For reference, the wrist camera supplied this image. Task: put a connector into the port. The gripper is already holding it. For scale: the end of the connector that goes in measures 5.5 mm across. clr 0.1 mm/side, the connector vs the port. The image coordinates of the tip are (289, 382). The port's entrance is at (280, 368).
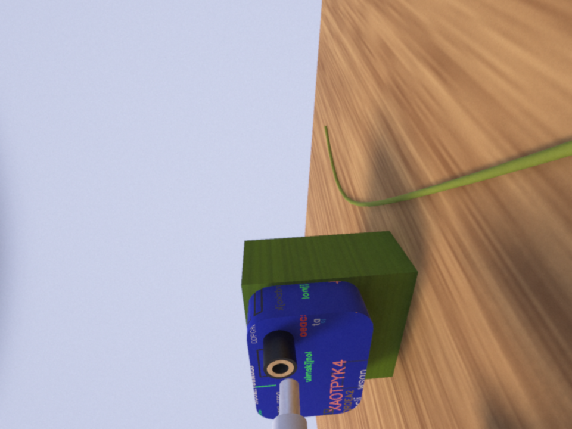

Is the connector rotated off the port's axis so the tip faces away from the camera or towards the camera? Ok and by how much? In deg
2° away

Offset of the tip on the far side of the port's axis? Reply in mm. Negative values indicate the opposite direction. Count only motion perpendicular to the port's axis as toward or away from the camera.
-10.7

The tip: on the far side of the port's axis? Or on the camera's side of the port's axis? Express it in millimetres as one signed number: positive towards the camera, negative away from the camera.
10.7

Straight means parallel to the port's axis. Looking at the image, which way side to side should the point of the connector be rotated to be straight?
Left

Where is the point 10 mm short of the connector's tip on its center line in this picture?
(289, 419)

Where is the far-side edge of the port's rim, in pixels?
(280, 373)

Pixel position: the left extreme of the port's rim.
(272, 369)

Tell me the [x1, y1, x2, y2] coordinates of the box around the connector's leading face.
[282, 378, 295, 386]

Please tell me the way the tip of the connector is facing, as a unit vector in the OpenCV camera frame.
[0.00, -0.46, 0.89]

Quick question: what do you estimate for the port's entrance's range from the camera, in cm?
11.5 cm

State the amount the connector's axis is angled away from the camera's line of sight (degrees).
56

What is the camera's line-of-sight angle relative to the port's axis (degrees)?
57

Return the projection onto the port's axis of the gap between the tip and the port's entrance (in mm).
11.5

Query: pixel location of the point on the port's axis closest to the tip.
(282, 403)

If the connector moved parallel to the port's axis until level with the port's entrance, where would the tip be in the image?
(286, 347)
